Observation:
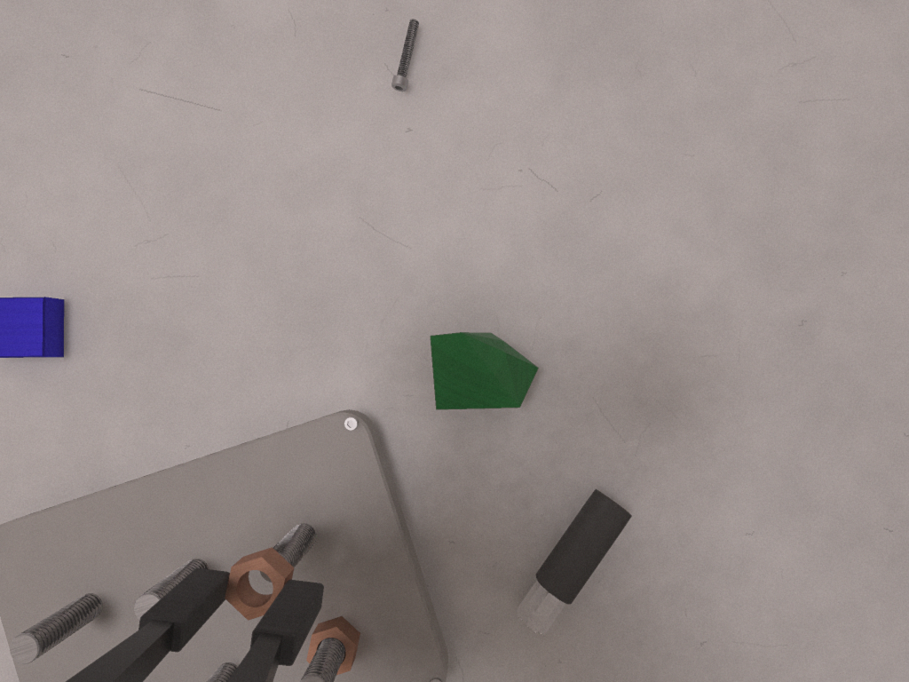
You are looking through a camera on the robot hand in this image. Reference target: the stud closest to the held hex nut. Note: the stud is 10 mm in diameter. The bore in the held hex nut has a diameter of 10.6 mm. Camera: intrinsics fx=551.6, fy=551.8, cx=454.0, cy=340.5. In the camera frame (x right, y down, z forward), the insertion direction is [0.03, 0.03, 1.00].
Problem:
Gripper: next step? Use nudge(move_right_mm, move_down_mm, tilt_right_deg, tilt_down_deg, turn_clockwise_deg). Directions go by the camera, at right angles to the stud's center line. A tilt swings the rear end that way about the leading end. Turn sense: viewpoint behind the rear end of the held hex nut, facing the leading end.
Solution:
nudge(0.0, -0.1, 0, 0, 0)
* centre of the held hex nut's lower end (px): (265, 576)
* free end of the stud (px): (273, 567)
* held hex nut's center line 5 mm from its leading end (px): (259, 583)
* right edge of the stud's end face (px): (288, 568)
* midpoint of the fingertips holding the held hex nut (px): (258, 588)
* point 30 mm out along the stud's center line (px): (232, 611)
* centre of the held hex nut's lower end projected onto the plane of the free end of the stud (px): (274, 568)
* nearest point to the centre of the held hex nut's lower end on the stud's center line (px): (265, 576)
